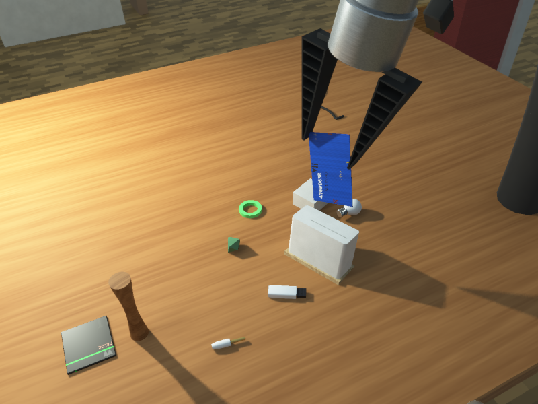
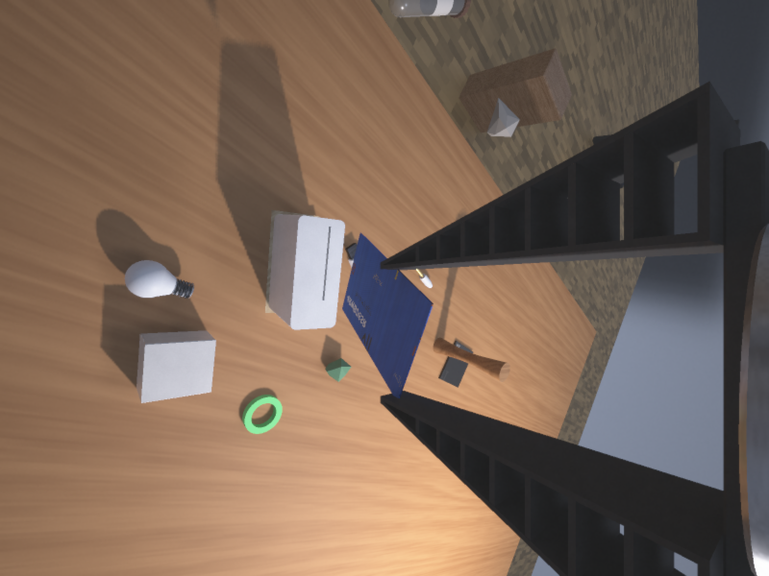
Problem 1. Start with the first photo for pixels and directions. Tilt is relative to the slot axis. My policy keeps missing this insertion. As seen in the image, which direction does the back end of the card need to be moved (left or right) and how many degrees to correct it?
Right, 13 degrees
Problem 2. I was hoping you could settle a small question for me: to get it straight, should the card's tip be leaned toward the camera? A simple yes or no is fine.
No
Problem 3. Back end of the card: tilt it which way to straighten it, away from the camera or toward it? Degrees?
Toward the camera, 13°
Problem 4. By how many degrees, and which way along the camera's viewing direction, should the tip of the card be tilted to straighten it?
13° away from the camera
